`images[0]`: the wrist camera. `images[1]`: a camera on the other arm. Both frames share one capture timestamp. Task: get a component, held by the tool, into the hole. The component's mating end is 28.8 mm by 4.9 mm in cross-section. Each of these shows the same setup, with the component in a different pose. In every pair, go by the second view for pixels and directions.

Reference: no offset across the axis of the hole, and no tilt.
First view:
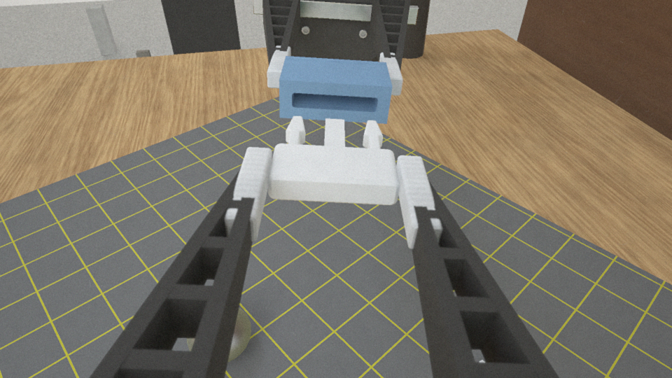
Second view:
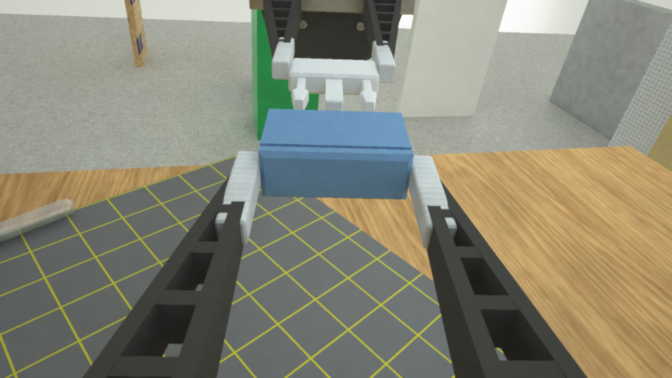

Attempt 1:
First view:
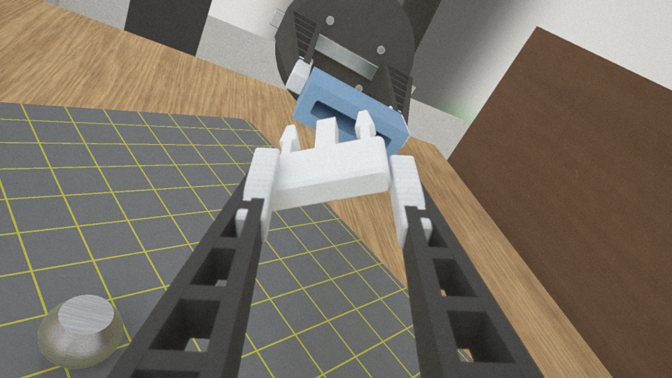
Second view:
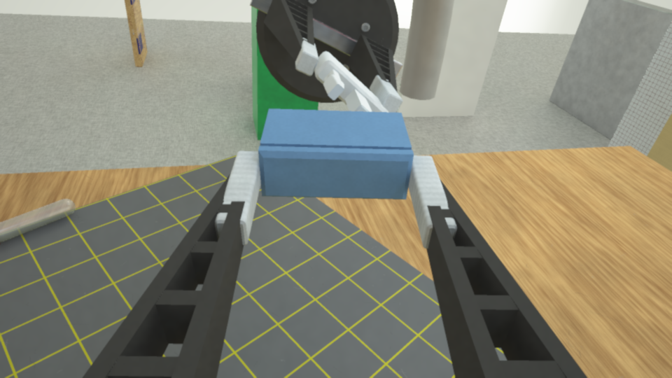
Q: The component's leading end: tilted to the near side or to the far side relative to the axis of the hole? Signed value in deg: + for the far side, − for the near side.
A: -7
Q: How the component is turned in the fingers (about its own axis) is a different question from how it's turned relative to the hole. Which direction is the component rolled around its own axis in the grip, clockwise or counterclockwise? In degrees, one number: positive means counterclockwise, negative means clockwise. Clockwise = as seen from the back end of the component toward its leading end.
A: 16
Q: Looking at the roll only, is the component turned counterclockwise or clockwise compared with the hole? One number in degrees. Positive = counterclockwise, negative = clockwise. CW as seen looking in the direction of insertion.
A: 41
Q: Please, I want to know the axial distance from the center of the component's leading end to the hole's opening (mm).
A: 10.8

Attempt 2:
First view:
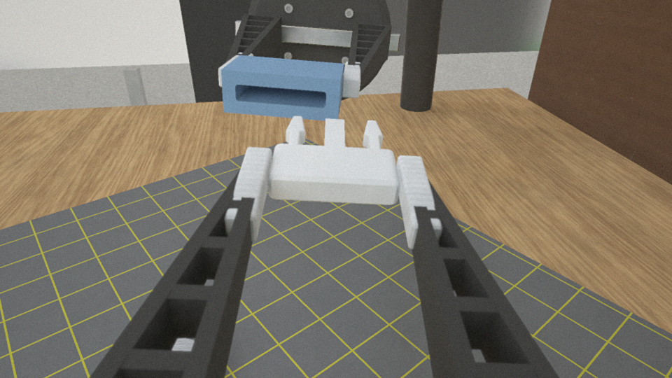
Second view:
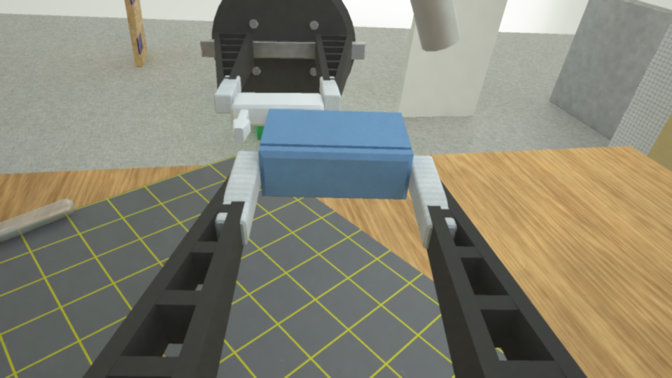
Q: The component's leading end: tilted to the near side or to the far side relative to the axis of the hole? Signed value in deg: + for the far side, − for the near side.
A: -8
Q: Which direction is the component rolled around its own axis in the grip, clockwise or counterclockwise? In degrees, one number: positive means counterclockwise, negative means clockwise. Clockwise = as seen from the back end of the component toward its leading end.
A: 0
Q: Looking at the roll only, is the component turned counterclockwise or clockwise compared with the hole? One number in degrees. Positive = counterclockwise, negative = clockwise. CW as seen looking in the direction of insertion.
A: 0
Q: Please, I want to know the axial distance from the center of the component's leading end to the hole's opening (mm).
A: 7.0

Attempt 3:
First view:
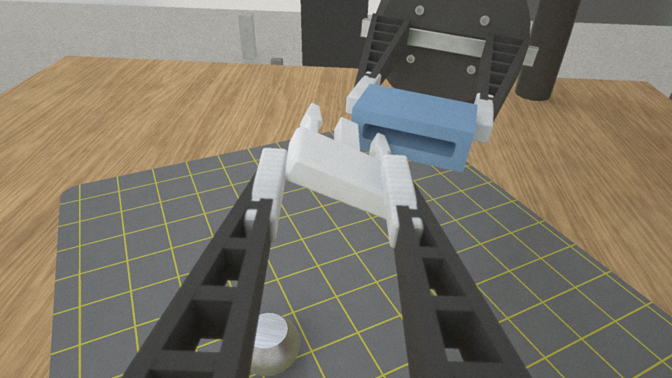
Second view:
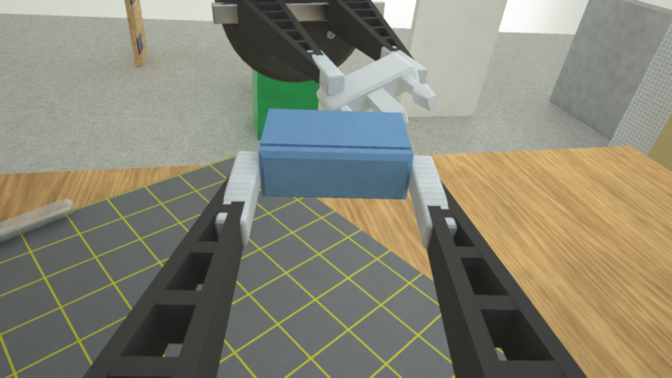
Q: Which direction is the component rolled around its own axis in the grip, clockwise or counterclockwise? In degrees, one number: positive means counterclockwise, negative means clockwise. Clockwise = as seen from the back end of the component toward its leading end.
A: -23
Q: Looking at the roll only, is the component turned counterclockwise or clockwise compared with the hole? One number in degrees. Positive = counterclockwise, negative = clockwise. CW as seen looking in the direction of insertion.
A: -22
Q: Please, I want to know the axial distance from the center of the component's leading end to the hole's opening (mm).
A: 4.1

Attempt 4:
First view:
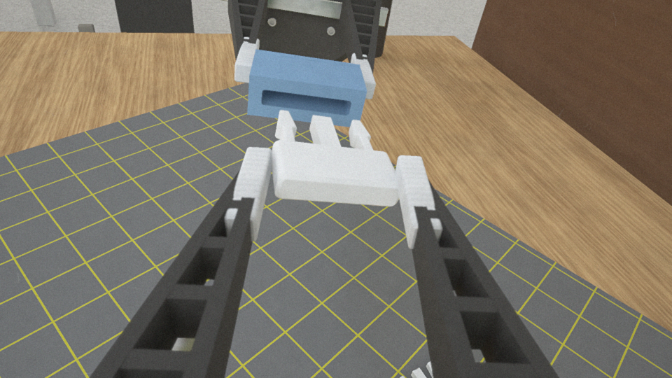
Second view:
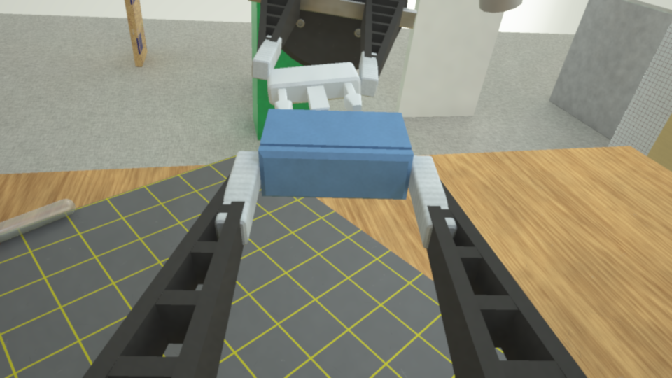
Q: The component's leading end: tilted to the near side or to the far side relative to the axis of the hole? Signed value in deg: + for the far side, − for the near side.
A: -1
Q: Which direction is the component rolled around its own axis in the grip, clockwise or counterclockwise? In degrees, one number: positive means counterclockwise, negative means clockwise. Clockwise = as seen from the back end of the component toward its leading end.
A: -11
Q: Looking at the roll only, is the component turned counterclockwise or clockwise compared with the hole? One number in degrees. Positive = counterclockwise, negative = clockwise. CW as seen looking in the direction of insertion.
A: -4
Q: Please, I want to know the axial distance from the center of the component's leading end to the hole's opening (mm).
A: 11.3
